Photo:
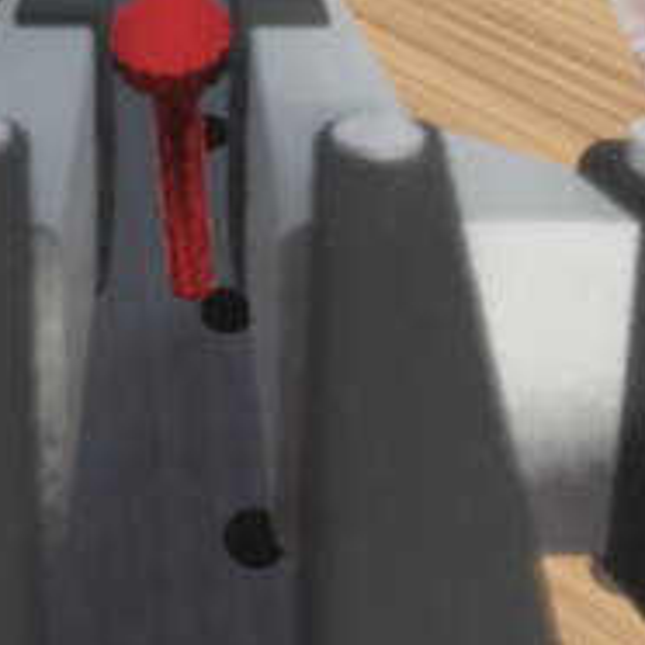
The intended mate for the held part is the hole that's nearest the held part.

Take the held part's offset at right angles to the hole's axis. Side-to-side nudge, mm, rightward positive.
3.4 mm
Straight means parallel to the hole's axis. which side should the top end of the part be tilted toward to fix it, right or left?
right
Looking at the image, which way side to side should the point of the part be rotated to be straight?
Left
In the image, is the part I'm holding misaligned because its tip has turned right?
Yes
